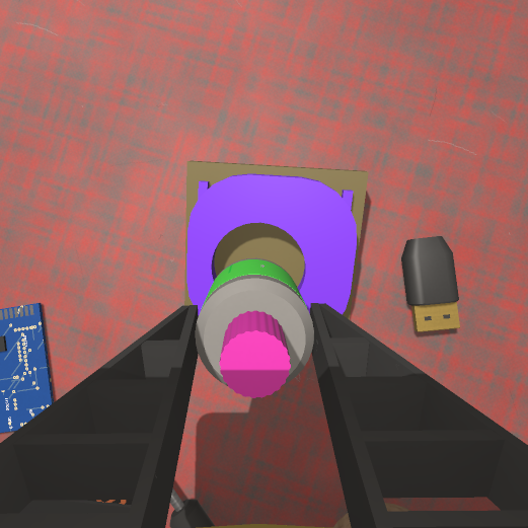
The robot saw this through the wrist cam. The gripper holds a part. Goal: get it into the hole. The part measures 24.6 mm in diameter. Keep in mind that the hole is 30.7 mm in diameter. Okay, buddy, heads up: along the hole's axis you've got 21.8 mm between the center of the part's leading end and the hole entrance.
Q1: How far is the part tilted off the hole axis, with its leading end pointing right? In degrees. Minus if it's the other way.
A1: -3
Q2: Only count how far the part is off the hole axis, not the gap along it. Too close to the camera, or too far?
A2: Too far.
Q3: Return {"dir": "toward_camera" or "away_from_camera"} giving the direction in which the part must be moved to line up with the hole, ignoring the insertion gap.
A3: {"dir": "toward_camera"}
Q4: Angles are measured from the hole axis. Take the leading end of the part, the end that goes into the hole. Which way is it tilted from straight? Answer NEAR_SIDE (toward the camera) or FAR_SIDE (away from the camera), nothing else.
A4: FAR_SIDE
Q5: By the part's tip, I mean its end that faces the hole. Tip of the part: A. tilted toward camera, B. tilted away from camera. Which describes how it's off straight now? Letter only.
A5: B
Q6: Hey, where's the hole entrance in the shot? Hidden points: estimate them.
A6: [258, 269]
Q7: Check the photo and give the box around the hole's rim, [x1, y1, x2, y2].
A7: [211, 222, 305, 313]
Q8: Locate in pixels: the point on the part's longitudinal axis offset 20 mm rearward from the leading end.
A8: [254, 324]
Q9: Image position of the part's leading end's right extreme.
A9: [290, 307]
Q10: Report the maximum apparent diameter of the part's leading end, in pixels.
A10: 75 px
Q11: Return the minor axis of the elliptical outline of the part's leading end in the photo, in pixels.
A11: 72 px
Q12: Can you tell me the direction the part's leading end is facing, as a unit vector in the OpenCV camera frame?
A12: [0.01, -0.15, 0.99]
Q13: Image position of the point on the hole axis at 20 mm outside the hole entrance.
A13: [253, 289]
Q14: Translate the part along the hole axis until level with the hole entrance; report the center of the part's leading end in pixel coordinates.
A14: [258, 276]
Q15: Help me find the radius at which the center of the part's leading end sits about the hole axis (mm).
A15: 3 mm
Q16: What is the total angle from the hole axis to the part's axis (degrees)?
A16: 7 degrees
